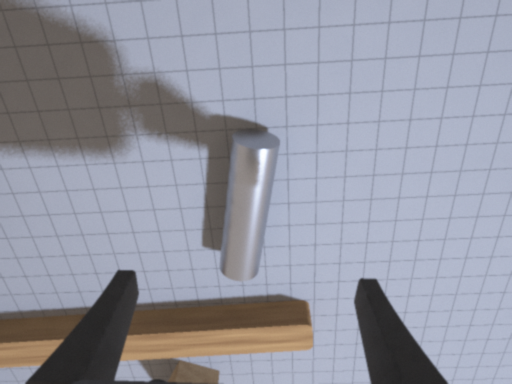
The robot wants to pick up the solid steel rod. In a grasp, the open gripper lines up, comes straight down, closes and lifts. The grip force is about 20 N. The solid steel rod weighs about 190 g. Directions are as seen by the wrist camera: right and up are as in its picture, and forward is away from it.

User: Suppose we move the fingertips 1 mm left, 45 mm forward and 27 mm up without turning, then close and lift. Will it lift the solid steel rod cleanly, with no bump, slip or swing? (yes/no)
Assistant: no

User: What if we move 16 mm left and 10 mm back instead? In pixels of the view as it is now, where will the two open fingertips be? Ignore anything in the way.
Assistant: (74, 289) and (311, 297)
